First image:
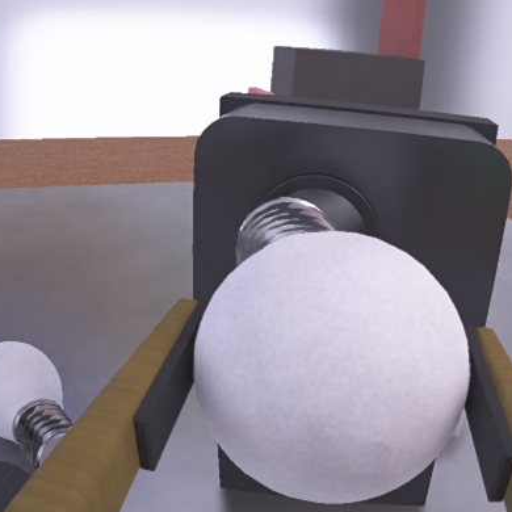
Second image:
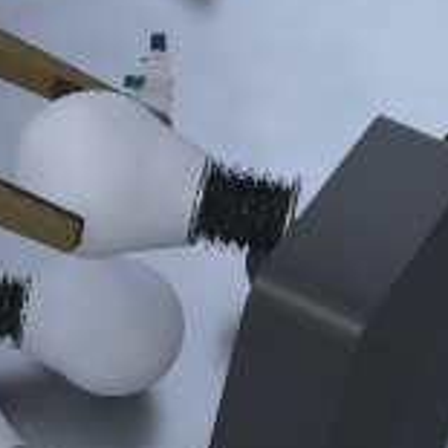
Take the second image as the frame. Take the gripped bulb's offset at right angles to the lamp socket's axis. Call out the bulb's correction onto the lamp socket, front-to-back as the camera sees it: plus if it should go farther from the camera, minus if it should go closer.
-5 mm

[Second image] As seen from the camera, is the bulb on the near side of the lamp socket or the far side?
far

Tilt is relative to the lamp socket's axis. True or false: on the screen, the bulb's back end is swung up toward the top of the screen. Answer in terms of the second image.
False

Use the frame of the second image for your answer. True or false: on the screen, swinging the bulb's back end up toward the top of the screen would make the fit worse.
False

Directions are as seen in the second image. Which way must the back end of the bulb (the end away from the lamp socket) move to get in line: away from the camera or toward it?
Away from the camera

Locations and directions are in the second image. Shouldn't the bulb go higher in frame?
No

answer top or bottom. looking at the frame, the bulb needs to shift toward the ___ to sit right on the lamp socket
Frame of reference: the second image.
bottom

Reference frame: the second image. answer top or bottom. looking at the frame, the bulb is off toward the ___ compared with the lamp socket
top
